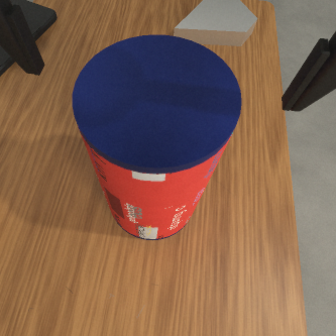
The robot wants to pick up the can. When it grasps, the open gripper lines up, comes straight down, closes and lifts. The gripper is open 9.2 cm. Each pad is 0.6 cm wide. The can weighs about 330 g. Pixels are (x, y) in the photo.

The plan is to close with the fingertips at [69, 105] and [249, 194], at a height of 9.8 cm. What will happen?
It's held firmly, and lifts cleanly.
